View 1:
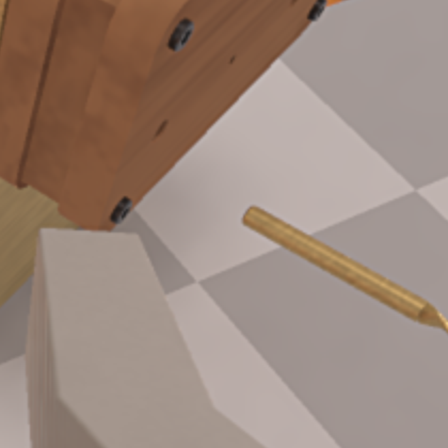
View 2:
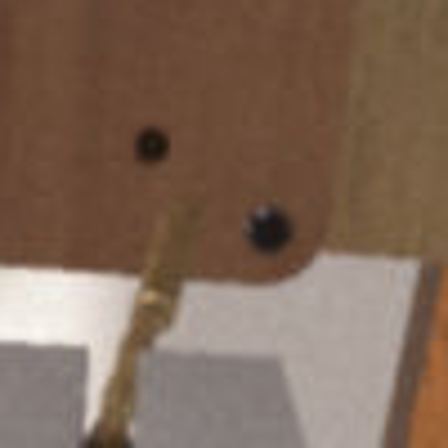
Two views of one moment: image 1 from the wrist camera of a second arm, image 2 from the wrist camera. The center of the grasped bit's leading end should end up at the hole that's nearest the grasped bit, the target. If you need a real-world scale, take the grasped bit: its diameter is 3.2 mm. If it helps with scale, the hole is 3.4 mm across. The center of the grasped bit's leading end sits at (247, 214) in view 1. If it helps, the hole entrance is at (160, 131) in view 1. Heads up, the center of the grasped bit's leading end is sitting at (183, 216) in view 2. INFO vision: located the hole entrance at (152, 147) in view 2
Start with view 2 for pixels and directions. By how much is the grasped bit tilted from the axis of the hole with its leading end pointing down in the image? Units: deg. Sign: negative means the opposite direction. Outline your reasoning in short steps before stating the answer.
Leading end at (183, 216)
30 mm back along its center line: (147, 331)
If it were straight, that would be at (191, 303)
The difference has a component of 29.6 px down in the image
At about 14.17 px/mm, that's 29.6 / 14.17 = 2.1 mm
Its rear end leans asin(2.1 / 30) = 4° that way, so its leading end points up in the image
So: -4

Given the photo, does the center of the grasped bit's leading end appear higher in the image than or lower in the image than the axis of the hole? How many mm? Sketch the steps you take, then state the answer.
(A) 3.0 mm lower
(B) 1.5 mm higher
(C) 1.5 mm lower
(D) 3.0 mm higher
Leading end at (183, 216), hole at (152, 147)
Gap along the axis ≈ 16.9 mm
Pushed straight in, it lands at (180, 180)
Its miss has a component of 32.3 px down in the image
Scale that way ≈ 10.85 px/mm
Offset = 32.3 / 10.85 = 3.0 mm
So: A
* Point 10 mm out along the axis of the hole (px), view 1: (220, 165)
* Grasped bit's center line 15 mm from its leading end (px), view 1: (343, 267)
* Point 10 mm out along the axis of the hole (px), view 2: (152, 166)
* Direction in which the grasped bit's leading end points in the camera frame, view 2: [0.20, -0.38, 0.90]
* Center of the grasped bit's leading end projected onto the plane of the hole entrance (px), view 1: (145, 155)
